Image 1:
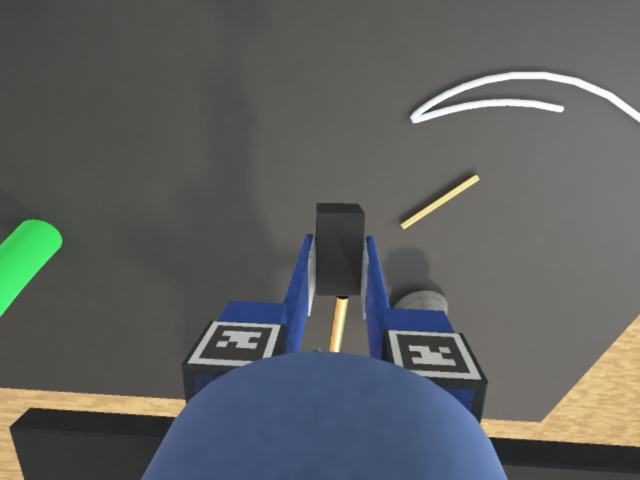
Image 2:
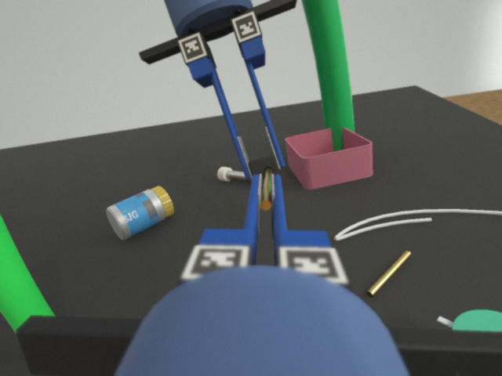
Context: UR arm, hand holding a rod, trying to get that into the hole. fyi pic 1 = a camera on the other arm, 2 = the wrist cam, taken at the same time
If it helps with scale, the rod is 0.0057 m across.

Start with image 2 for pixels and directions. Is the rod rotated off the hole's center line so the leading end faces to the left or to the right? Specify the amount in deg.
Right, 1 degree
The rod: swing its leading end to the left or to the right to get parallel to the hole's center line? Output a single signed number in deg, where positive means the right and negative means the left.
-1
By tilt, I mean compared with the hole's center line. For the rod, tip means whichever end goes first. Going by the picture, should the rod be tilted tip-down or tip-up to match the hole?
tip-down
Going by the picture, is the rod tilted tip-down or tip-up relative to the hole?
tip-up
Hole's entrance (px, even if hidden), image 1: (343, 288)
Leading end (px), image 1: (342, 296)
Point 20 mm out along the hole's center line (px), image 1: (341, 327)
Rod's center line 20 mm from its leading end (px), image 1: (337, 329)
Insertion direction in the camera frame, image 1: [0.02, -0.96, -0.27]
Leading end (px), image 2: (268, 171)
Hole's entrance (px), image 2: (268, 171)
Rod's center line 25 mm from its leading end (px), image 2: (267, 183)
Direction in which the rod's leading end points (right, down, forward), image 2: [0.08, -0.34, 0.94]
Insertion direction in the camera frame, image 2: [0.06, -0.12, 0.99]
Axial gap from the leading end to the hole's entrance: 3.9 mm
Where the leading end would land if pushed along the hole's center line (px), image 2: (268, 171)
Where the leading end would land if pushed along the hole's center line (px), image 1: (342, 288)
